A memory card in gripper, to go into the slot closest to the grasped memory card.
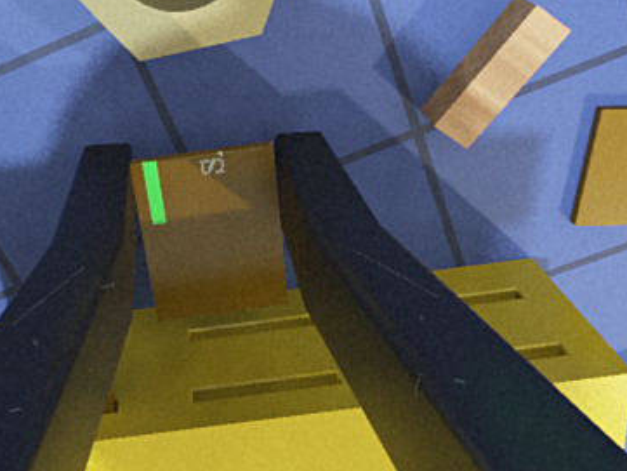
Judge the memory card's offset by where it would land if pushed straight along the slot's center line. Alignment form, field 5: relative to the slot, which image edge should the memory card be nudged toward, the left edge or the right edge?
Right edge
